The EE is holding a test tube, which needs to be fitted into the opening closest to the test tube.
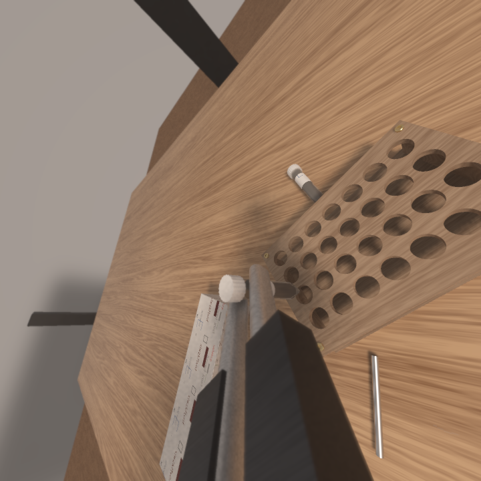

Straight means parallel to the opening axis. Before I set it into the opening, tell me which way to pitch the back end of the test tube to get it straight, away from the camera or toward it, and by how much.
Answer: Toward the camera by 6.6°
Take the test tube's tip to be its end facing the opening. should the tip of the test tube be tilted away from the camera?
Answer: yes
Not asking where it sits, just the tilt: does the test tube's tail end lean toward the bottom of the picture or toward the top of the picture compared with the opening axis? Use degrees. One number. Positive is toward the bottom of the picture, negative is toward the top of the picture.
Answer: 4.6
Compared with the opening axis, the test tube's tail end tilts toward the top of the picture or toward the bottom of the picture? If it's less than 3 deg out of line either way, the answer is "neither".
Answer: Down
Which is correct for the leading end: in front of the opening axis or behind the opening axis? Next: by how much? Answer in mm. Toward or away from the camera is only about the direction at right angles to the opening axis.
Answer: Behind, 3 mm
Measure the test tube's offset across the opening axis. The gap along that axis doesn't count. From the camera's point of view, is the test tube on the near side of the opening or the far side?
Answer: The far side.
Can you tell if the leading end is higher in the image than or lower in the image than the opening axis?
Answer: Higher
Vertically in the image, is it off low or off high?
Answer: High
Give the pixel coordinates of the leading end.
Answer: (298, 291)
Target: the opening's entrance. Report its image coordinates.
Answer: (303, 294)
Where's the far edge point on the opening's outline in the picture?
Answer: (295, 293)
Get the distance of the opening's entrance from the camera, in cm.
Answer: 16.4 cm
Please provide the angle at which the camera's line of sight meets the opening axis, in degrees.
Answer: 27.3 deg
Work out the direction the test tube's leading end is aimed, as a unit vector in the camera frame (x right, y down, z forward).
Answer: [0.79, 0.18, 0.58]
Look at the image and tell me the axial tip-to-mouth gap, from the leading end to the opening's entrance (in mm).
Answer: 4 mm
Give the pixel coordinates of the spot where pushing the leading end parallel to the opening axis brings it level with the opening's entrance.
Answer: (300, 291)
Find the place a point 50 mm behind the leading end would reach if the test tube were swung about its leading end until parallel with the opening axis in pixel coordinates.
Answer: (258, 284)
